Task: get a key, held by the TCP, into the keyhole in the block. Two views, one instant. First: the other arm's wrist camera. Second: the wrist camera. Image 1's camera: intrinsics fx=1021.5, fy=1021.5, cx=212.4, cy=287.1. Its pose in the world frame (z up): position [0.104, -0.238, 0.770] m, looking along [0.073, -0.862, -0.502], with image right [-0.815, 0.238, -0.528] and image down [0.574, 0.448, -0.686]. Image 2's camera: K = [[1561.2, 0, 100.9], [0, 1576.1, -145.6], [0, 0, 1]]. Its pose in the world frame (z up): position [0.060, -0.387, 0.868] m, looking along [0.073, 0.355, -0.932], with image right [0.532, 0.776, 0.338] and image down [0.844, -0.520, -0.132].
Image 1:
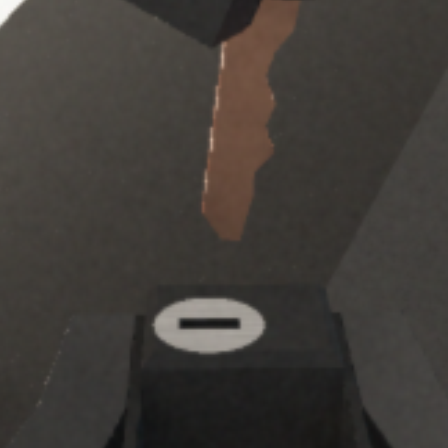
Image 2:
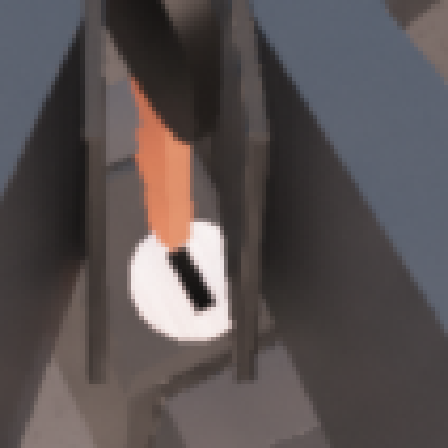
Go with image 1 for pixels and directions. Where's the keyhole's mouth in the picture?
[209, 324]
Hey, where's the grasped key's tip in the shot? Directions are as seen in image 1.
[229, 235]
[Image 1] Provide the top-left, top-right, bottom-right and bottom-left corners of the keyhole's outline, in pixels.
[178, 318], [239, 318], [240, 329], [177, 330]
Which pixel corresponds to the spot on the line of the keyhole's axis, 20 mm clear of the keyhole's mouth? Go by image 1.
[208, 168]
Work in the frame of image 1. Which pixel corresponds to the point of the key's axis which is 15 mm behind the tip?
[247, 113]
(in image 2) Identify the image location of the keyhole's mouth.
[191, 279]
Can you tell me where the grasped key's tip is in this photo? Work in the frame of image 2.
[165, 231]
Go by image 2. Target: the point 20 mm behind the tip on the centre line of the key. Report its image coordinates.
[159, 129]
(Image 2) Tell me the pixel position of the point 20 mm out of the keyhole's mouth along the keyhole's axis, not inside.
[199, 208]
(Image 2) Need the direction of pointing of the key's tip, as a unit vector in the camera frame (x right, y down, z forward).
[0.06, 0.66, 0.75]
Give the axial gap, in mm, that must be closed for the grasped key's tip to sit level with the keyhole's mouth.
11 mm
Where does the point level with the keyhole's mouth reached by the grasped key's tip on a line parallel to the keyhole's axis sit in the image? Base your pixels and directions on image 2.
[162, 267]
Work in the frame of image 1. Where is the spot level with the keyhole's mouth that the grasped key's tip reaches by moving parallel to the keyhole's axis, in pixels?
[229, 315]
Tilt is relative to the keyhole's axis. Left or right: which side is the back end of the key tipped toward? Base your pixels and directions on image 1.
Right
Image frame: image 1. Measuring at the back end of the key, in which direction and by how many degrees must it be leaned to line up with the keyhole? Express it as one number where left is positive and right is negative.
+7°
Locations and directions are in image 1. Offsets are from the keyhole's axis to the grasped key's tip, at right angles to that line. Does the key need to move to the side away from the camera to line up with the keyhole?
No
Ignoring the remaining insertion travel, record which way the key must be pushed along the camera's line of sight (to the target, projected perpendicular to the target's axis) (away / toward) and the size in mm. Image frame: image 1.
Toward, 2 mm
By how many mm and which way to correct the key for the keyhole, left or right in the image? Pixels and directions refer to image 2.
3 mm right
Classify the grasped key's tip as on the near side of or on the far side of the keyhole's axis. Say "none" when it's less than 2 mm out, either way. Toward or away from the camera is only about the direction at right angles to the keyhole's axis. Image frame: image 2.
none
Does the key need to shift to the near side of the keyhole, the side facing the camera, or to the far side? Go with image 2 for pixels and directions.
near
